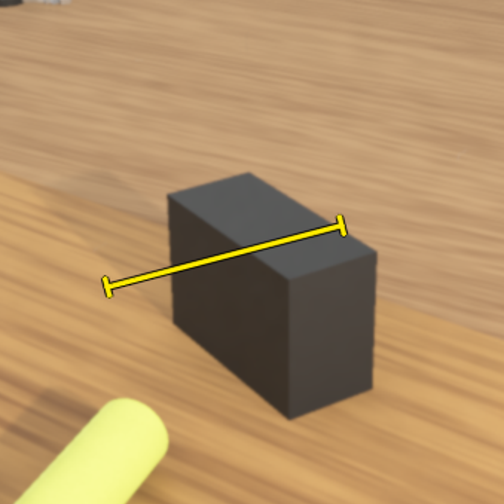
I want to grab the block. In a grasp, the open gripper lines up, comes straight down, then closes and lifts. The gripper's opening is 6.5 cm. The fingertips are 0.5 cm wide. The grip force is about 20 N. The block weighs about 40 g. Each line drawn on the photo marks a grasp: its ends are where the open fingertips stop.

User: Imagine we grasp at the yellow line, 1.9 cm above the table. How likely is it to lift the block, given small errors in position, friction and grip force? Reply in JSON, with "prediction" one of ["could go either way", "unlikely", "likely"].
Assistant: {"prediction": "likely"}
